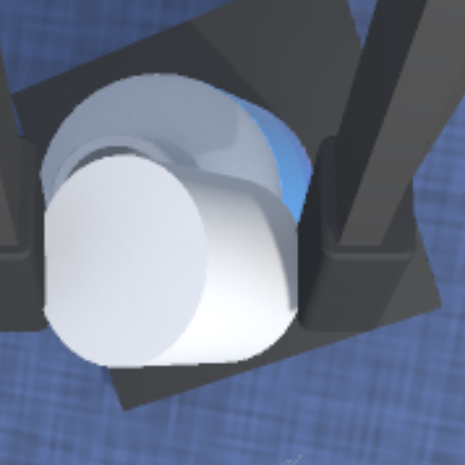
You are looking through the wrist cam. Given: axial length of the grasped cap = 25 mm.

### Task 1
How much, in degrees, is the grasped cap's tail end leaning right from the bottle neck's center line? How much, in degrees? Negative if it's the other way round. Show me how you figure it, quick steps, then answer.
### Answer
Leading end at [224, 271]
20 mm back along its center line: [140, 264]
If it were straight, that would be at [196, 282]
The difference has a component of 59.2 px left
At about 8.49 px/mm, that's 59.2 / 8.49 = 7.0 mm
Its tail end leans asin(7.0 / 20) = 20° that way, so its leading end points right
Answer: -20
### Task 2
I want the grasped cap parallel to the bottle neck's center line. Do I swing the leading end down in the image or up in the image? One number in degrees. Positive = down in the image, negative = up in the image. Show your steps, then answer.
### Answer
Leading end at [224, 271]
20 mm back along its center line: [140, 264]
If it were straight, that would be at [196, 282]
The difference has a component of 16.7 px up in the image
At about 8.78 px/mm, that's 16.7 / 8.78 = 1.9 mm
Its tail end leans asin(1.9 / 20) = 5° that way, so its leading end points down in the image
Answer: -5
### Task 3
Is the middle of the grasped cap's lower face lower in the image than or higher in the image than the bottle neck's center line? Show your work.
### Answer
Leading end at [224, 271], bottle neck at [117, 206]
Gap along the axis ≈ 4.4 mm
Pushed straight on, it lands at [230, 268]
Its miss has a component of 61.2 px down in the image
Scale that way ≈ 7.62 px/mm
Offset = 61.2 / 7.62 = 8.0 mm
Answer: lower
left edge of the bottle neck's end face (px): [48, 206]
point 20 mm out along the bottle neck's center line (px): [76, 209]
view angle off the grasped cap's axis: 30°
